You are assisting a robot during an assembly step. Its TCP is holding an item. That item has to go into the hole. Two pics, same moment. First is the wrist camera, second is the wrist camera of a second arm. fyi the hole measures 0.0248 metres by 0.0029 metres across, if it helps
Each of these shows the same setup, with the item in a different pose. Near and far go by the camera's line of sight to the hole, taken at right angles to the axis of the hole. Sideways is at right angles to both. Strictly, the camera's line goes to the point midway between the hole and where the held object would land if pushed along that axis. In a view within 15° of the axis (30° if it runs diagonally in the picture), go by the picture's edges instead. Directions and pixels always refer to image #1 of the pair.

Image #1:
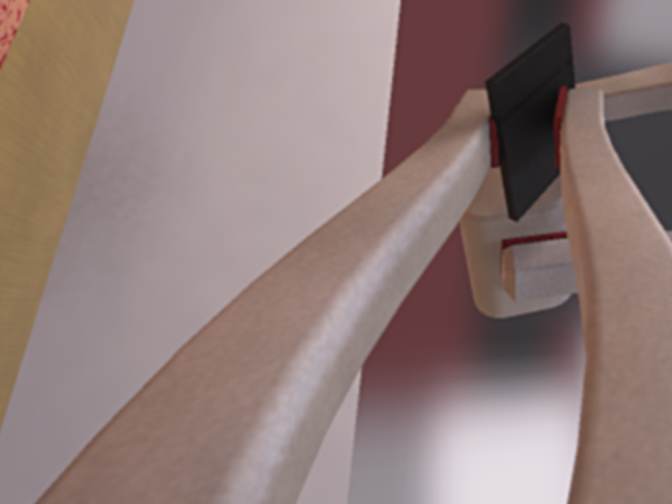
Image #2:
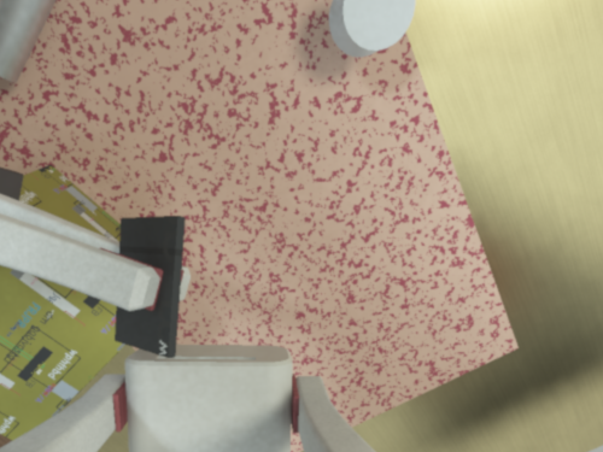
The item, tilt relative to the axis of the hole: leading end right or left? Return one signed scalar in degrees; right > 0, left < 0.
+2

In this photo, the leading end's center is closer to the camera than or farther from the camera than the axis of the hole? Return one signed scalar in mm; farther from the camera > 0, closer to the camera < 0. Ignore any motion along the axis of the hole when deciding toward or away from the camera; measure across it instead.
-15.6

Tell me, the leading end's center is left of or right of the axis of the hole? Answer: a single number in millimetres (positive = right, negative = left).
+1.5

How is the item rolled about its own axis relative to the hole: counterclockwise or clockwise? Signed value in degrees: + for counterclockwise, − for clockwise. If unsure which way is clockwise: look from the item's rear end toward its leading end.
-43

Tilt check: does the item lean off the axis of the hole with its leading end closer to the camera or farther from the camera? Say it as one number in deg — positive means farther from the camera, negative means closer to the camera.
-5
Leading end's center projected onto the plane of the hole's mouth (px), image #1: (548, 190)

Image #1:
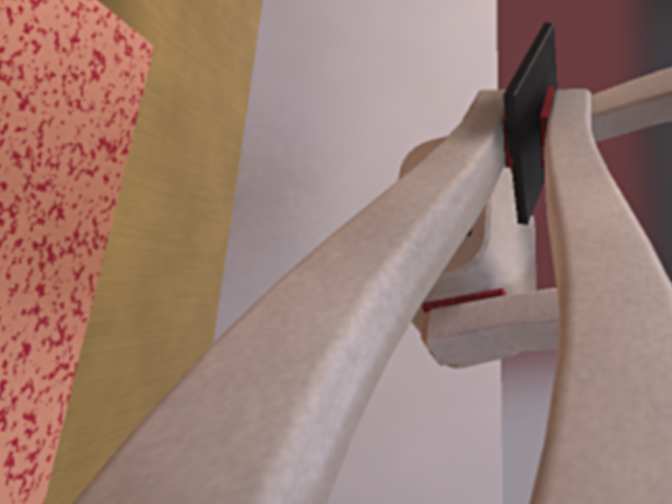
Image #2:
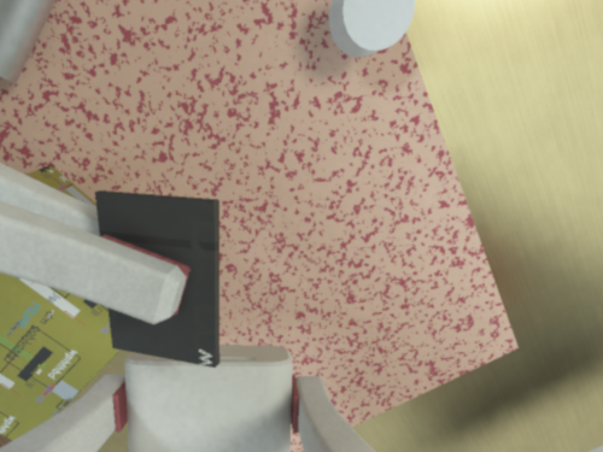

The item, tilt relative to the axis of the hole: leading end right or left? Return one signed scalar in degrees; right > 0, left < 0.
-14

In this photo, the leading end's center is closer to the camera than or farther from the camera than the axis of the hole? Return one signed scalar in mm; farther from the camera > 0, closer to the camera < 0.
-12.2

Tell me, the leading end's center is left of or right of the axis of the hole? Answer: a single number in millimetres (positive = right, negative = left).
+14.6

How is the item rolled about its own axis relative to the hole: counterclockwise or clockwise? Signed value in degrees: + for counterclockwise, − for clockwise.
-18
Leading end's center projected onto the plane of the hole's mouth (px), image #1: (546, 193)

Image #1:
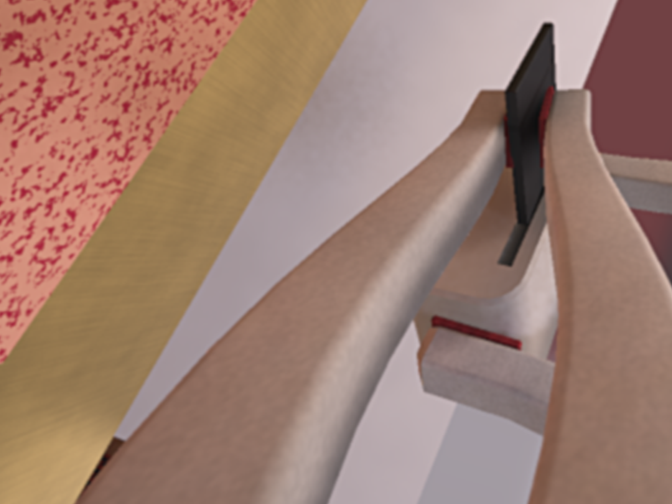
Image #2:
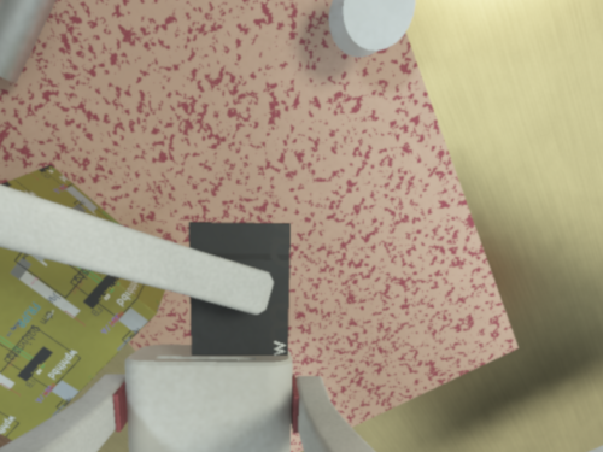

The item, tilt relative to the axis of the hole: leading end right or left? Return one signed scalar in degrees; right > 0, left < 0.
0

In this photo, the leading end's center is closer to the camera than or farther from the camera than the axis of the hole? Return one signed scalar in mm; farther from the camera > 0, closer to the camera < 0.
+7.9

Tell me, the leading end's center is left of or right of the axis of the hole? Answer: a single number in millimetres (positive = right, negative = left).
+3.0

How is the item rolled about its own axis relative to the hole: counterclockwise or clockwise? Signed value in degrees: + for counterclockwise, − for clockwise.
+3

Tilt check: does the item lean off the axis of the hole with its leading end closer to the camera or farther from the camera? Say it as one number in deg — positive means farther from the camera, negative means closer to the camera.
0
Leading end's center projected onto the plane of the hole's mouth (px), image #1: (539, 184)

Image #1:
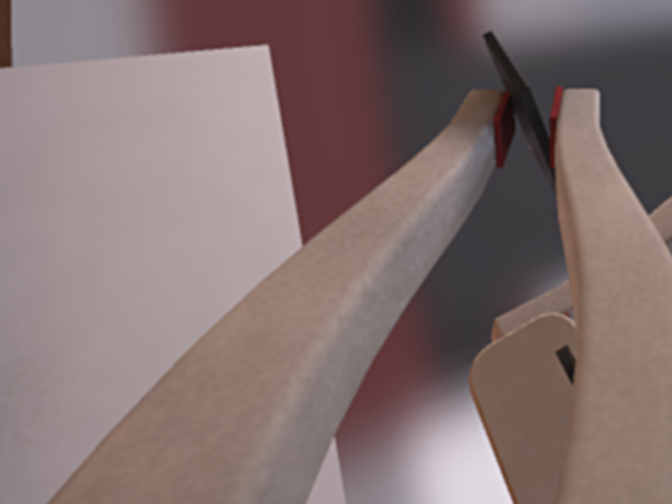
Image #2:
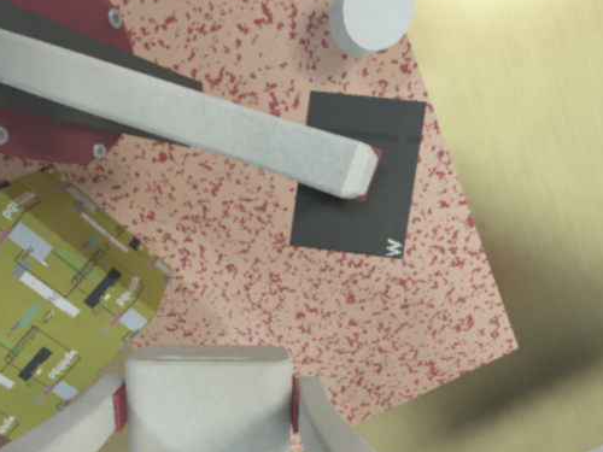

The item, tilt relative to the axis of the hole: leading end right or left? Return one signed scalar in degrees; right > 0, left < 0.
+8

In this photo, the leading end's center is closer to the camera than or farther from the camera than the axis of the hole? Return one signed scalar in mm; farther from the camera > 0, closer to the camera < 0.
+33.6

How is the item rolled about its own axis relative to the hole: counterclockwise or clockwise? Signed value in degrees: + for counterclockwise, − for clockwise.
-5

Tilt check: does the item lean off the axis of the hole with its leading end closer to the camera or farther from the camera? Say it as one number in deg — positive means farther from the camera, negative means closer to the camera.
-5
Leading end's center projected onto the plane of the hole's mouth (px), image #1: (568, 252)

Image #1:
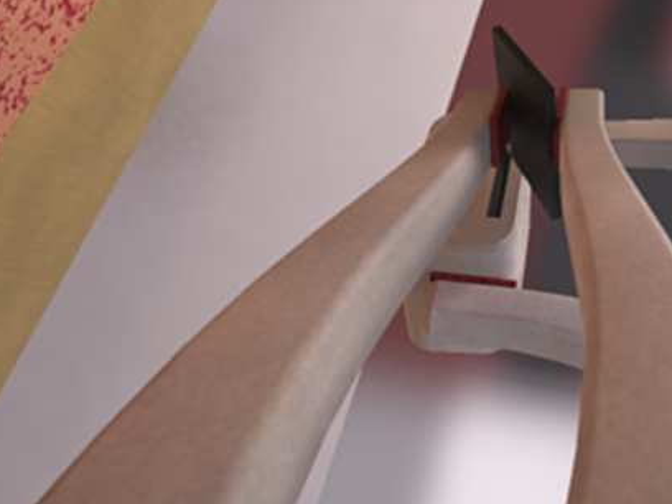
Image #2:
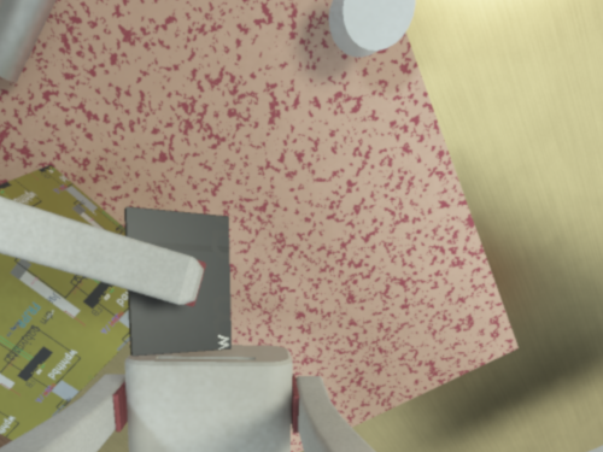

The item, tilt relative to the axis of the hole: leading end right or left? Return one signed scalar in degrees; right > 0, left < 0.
+5

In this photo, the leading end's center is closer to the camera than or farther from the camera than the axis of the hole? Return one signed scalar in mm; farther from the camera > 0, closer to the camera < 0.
-5.0

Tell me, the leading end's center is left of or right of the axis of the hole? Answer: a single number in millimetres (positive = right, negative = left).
+6.4

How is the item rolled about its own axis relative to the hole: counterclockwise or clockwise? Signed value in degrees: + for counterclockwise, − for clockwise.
+30

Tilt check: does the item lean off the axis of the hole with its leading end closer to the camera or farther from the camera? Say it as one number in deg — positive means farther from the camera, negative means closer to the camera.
+1
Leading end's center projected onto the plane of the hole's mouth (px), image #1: (531, 190)
